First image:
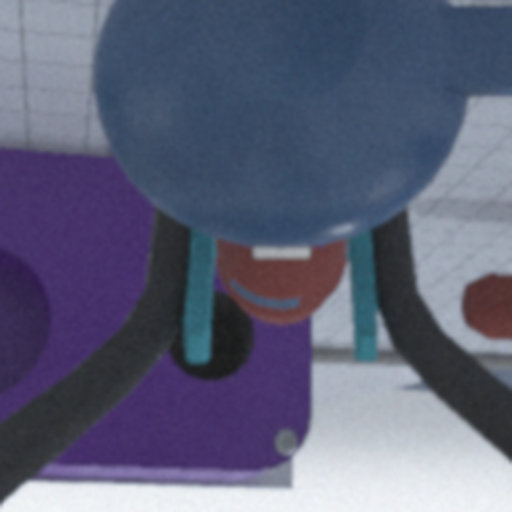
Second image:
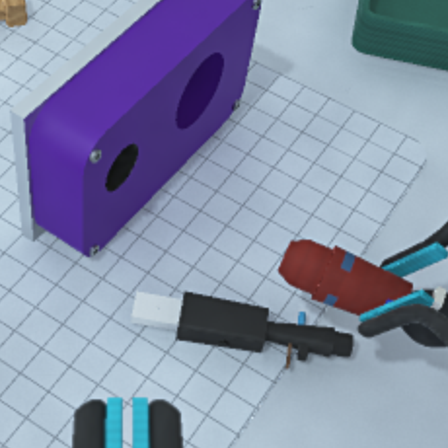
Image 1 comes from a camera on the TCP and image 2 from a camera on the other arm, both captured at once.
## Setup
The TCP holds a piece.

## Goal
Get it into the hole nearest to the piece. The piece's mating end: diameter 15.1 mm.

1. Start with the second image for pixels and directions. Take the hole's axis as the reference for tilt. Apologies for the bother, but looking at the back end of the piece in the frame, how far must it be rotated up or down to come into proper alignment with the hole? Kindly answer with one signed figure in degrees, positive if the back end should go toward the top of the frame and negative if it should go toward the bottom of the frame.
-8°
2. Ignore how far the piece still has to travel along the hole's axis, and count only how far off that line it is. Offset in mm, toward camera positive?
3.3 mm
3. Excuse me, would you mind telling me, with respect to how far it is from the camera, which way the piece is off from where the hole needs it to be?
Too near the camera
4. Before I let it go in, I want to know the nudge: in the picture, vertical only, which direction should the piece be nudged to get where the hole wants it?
Down
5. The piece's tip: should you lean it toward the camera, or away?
away
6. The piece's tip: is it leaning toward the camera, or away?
toward
